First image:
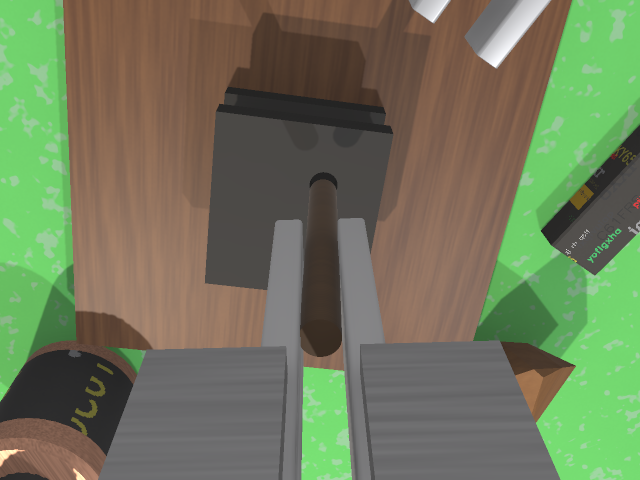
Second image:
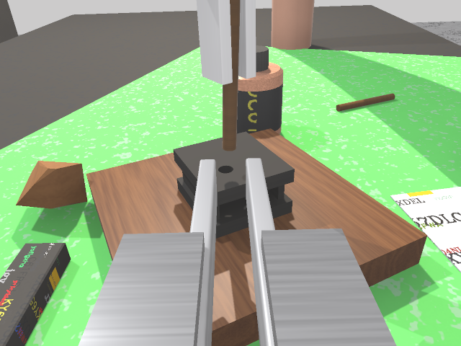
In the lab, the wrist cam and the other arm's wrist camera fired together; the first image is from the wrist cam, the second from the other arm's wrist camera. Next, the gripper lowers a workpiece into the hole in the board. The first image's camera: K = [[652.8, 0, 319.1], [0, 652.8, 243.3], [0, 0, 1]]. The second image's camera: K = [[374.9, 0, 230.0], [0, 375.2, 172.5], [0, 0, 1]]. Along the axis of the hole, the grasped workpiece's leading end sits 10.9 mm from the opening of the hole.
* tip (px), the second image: (229, 147)
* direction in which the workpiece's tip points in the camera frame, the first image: [0.01, -0.40, 0.92]
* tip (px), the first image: (323, 192)
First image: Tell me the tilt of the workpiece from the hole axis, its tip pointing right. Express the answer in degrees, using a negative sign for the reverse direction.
+1.1
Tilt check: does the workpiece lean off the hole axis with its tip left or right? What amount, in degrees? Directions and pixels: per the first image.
right, 1.1°
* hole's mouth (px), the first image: (323, 185)
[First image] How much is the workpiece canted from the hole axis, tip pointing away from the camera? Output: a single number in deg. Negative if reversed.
+3.2
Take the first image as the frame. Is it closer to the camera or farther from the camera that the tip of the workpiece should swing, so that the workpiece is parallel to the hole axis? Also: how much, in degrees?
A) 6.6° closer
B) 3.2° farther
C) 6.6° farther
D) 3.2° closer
D
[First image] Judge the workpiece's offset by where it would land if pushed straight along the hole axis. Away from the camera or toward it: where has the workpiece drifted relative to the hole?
Toward it
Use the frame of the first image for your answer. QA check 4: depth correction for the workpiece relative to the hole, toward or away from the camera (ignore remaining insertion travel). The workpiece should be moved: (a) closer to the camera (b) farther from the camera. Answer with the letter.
b
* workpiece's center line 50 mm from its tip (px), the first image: (320, 319)
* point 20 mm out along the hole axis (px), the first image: (325, 224)
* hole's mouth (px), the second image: (225, 169)
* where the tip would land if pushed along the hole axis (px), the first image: (322, 172)
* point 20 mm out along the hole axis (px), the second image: (223, 123)
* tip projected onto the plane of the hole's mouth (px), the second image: (230, 172)
